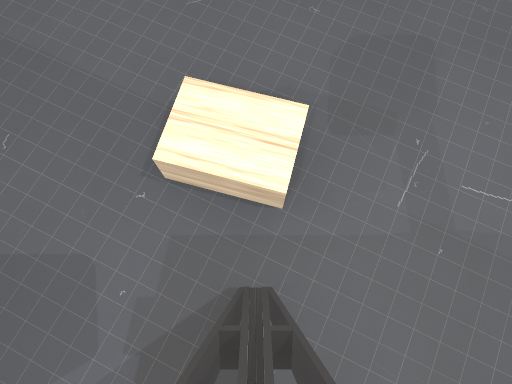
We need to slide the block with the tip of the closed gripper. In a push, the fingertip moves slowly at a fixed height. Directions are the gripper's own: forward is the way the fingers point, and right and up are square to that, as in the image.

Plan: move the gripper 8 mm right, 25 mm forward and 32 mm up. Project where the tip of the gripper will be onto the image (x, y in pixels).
(278, 181)

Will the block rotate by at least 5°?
Yes.
